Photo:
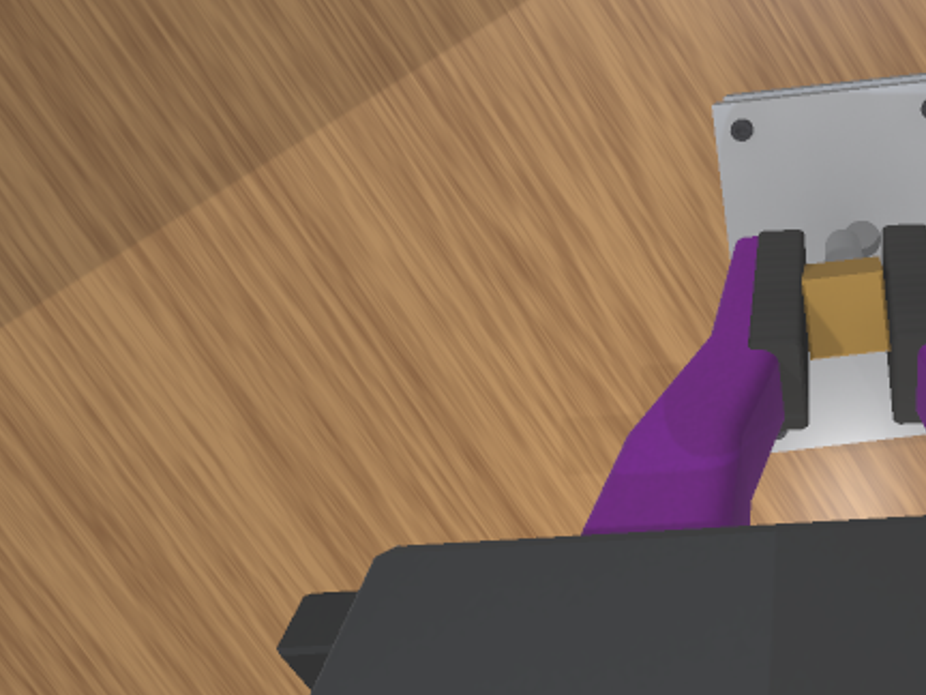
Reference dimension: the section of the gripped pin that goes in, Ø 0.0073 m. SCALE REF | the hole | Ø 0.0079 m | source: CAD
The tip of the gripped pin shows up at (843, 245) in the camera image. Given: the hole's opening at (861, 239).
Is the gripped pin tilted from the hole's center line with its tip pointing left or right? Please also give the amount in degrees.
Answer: 0°
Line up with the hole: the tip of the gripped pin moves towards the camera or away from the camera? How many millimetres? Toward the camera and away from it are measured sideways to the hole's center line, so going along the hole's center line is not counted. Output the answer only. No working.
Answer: 0.9 mm towards
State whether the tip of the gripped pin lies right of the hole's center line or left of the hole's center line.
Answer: Left
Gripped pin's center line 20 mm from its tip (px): (844, 276)
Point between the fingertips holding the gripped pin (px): (844, 269)
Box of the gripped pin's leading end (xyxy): [829, 232, 856, 259]
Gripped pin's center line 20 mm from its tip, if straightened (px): (844, 278)
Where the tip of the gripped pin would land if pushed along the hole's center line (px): (843, 245)
